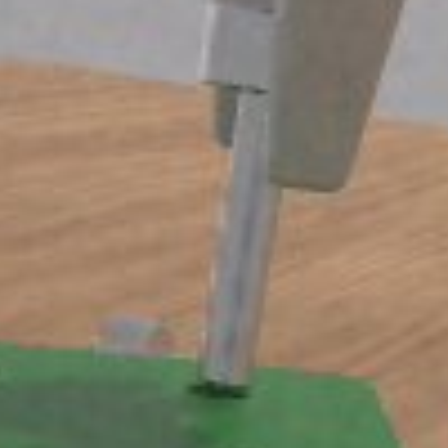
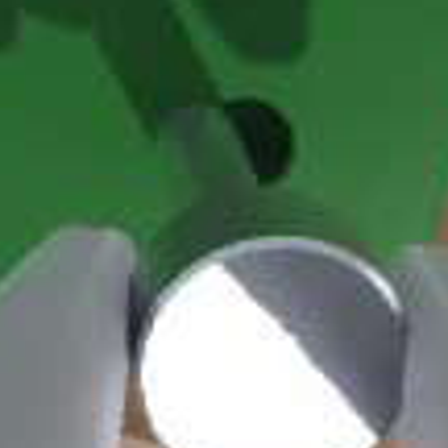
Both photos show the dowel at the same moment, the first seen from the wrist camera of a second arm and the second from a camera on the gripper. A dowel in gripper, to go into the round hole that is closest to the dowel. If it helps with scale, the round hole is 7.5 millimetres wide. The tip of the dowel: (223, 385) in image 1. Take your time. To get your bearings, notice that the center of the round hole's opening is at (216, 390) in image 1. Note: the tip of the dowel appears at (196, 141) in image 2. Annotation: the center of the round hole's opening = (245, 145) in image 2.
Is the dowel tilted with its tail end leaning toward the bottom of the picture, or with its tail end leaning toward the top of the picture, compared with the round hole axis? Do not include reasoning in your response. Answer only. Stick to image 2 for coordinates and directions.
down

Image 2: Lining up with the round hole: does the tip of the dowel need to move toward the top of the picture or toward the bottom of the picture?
down

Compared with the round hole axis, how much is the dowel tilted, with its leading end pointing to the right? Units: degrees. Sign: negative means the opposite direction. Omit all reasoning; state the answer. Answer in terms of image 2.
-5

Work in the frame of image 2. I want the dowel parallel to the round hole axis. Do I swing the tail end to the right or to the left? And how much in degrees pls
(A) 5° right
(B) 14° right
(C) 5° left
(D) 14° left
C
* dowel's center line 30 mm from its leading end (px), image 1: (264, 126)
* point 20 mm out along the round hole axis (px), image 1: (233, 222)
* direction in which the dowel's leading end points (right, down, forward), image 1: [-0.18, 0.97, 0.15]
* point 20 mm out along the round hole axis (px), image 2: (256, 210)
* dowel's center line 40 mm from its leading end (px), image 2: (268, 351)
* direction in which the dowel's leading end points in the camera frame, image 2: [-0.09, -0.39, 0.92]
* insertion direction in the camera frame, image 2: [0.00, -0.30, 0.96]
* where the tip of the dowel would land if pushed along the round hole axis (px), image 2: (196, 137)
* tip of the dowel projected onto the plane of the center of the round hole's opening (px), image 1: (221, 398)
